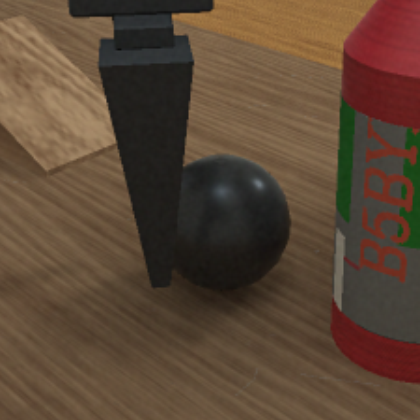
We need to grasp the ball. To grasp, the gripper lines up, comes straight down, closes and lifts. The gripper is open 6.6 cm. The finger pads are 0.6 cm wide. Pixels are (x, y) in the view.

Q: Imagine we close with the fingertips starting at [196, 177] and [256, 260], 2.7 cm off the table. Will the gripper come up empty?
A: No.
